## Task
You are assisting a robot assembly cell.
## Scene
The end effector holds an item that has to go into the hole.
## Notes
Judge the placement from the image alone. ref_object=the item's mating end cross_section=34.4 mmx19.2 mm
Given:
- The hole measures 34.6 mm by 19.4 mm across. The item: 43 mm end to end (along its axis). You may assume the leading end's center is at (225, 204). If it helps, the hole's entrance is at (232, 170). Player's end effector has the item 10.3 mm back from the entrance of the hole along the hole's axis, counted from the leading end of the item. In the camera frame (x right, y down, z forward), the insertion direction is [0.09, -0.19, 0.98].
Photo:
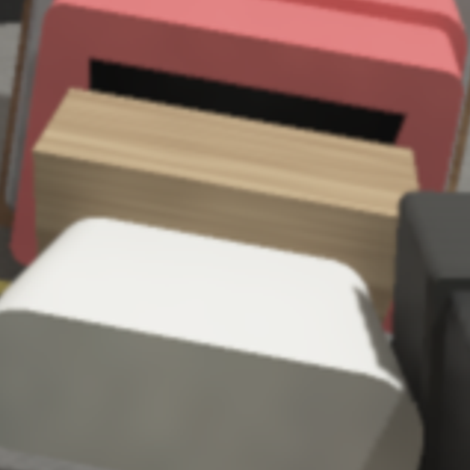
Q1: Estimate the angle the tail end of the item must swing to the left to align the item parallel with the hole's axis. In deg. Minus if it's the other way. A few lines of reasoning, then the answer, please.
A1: Leading end at (225, 204)
30 mm back along its center line: (200, 334)
If it were straight, that would be at (200, 333)
The difference has a component of 0.1 px to the right
At about 12.24 px/mm, that's 0.1 / 12.24 = 0.0 mm
Its tail end leans asin(0.0 / 30) = 0° that way
So: 0

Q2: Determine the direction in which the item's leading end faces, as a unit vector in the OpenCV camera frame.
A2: [0.09, -0.19, 0.98]

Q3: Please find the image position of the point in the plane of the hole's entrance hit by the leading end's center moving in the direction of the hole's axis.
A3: (232, 170)
